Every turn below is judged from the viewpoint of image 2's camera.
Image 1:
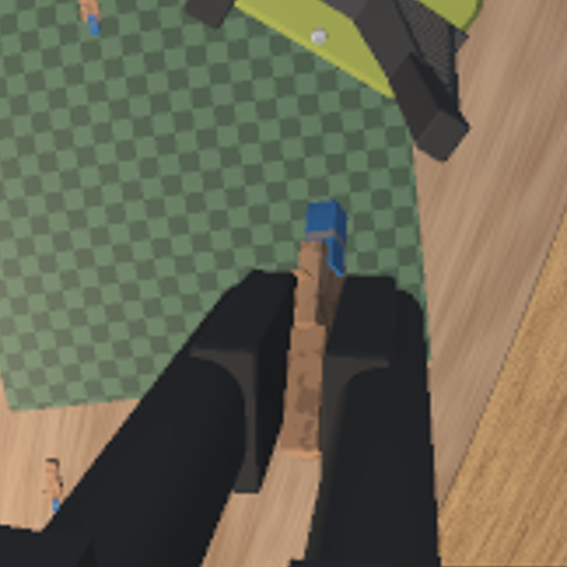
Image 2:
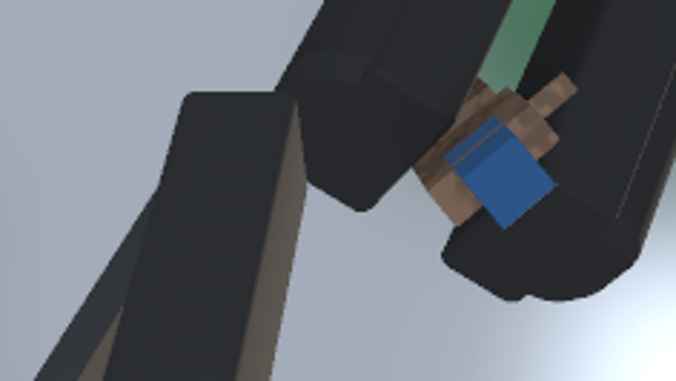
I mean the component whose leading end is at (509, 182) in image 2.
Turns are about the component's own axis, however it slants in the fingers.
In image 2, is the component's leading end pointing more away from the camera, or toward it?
Toward
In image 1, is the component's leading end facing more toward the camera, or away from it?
Away
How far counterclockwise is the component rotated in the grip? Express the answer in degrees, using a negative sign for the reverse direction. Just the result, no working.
-18
